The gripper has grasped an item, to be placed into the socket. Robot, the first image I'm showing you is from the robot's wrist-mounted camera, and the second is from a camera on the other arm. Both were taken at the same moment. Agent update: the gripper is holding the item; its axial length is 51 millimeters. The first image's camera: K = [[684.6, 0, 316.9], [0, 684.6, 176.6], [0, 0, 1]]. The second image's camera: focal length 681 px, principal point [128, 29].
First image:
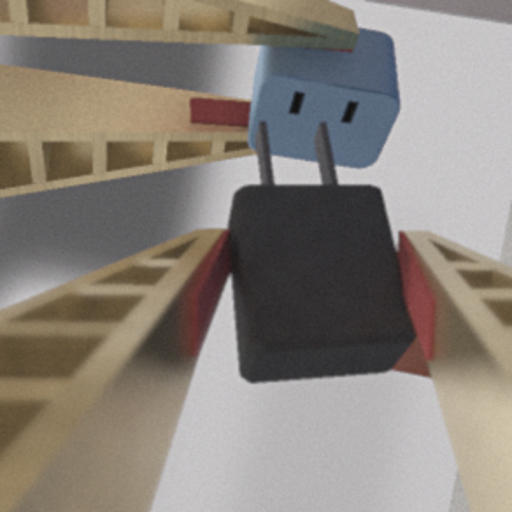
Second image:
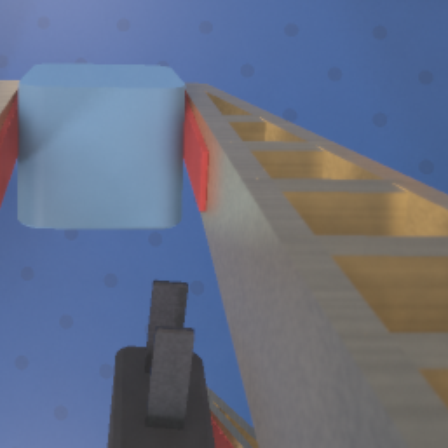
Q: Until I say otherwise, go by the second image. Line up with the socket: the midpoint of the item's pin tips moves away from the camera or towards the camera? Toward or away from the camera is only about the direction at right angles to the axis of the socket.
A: away
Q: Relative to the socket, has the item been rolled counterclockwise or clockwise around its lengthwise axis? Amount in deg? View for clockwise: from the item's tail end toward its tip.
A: counterclockwise, 2°
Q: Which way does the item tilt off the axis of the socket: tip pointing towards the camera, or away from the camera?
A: towards
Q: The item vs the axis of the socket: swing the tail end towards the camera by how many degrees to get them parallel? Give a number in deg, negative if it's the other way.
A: 10
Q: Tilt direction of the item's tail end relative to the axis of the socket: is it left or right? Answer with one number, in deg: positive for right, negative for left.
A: -4
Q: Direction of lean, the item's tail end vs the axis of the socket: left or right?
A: left
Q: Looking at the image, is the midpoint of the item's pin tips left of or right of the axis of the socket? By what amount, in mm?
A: right, 7.3 mm
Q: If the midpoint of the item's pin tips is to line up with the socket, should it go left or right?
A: left
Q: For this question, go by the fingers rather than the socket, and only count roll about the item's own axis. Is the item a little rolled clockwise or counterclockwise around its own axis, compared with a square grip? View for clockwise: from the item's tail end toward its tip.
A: clockwise
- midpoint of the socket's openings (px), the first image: [323, 107]
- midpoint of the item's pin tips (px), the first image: [290, 129]
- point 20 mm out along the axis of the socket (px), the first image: [323, 173]
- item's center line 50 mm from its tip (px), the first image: [327, 359]
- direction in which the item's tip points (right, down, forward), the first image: [-0.15, -0.82, 0.56]
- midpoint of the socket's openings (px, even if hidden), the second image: [133, 200]
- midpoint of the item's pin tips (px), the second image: [172, 304]
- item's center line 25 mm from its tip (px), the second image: [159, 427]
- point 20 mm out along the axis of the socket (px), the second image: [131, 307]
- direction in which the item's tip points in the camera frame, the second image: [0.08, -0.97, -0.22]
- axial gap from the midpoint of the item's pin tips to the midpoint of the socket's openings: 15.3 mm
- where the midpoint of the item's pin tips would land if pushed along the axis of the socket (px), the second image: [175, 216]
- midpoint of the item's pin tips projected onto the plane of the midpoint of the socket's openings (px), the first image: [292, 80]
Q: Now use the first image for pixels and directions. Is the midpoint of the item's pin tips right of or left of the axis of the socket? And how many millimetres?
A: left, 7.2 mm
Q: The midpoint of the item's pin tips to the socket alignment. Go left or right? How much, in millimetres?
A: right, 7.2 mm
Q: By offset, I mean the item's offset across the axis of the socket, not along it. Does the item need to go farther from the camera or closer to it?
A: Farther from the camera, by 8.3 mm.
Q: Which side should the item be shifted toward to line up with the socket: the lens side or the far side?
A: the far side
